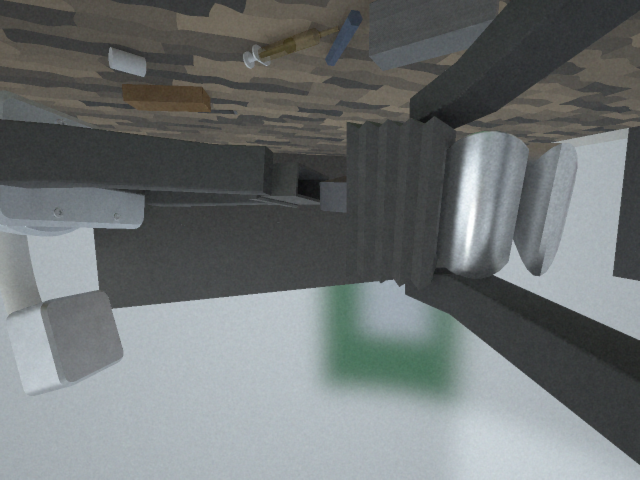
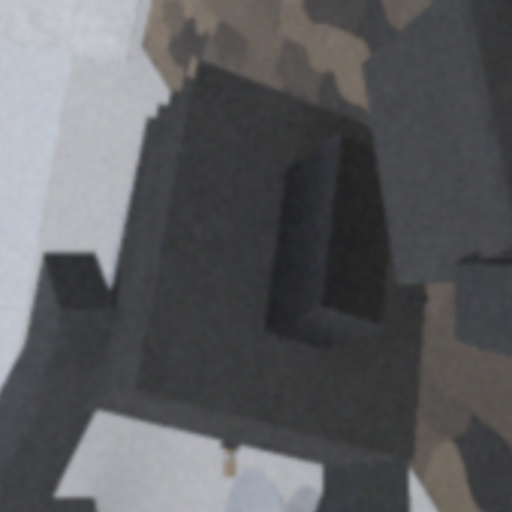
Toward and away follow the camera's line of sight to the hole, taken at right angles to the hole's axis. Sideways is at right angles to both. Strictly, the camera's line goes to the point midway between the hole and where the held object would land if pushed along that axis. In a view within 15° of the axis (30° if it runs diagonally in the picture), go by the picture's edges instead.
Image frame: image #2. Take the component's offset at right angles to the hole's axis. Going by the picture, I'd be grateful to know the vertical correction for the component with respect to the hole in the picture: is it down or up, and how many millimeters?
Up, 3 mm

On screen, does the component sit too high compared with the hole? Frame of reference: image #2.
No

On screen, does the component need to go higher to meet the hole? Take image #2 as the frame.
Yes

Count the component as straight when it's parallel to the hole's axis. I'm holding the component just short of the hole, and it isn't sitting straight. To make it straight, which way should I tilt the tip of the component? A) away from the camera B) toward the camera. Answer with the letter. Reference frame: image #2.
B

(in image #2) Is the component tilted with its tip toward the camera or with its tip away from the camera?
It's tilted 2° with its tip away from the camera.

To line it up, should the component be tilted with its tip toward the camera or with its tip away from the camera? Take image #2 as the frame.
Tilt it 2° with its tip toward the camera.

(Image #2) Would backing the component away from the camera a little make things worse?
No

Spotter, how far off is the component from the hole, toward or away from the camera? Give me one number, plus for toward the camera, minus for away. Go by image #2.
+5 mm

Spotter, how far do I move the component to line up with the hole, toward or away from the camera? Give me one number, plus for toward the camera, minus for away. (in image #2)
-5 mm
